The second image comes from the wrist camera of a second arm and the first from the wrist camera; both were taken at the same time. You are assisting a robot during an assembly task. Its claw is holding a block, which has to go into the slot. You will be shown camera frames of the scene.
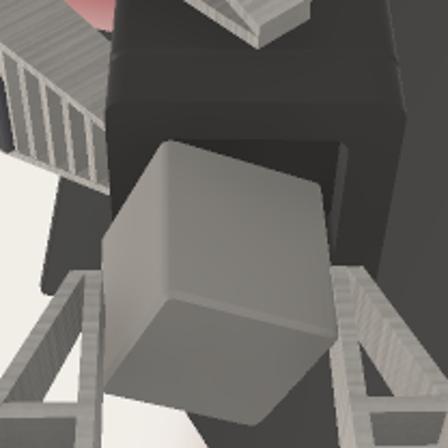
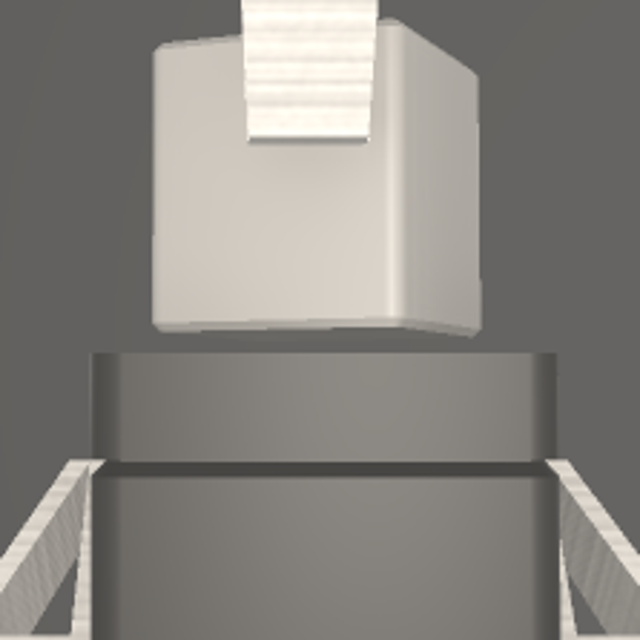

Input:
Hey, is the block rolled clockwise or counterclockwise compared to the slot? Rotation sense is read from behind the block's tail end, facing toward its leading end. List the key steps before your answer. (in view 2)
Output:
Across its leading end, its midline runs from [213, 336] to [438, 332]
Matched to the slot, that would run from [200, 334] to [443, 334]
So it's rolled about 24° clockwise
Answer: Clockwise
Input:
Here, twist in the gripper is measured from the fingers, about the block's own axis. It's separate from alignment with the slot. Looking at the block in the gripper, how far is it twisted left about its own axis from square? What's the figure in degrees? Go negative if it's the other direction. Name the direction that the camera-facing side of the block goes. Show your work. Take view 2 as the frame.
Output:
Across its leading end, its midline runs from [213, 336] to [438, 332]
Square in the fingers, that would run from [200, 334] to [443, 334]
So it's rolled about 24° left
Answer: +24
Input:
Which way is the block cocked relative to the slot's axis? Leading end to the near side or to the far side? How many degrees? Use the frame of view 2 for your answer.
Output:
2° to the near side
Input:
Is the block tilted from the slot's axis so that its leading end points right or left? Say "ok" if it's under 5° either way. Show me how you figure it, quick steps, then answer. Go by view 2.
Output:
Leading end at [322, 334]
10 mm back along its center line: [321, 204]
If it were straight, that would be at [322, 203]
The difference has a component of 0.1 px left
At about 13.11 px/mm, that's 0.1 / 13.11 = 0.0 mm
Its tail end leans asin(0.0 / 10) = 0° that way
Answer: ok
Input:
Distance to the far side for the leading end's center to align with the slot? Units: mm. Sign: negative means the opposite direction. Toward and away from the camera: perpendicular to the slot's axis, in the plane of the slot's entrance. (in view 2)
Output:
+4.8
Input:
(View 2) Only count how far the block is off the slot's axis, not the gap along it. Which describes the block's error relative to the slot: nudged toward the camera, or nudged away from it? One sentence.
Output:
It's nudged toward the camera.
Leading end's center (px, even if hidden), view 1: [209, 211]
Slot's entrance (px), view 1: [250, 202]
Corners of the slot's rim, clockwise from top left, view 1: [157, 138], [350, 140], [333, 259], [161, 257]
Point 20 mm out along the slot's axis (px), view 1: [254, 345]
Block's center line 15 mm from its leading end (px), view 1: [213, 316]
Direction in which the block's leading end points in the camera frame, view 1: [-0.01, -0.73, 0.69]
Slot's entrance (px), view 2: [318, 352]
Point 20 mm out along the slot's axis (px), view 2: [318, 100]
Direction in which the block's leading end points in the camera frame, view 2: [0.00, 1.00, -0.07]
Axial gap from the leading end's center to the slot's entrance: 1.3 mm
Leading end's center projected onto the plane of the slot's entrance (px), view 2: [322, 352]
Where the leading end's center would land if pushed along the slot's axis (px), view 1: [209, 202]
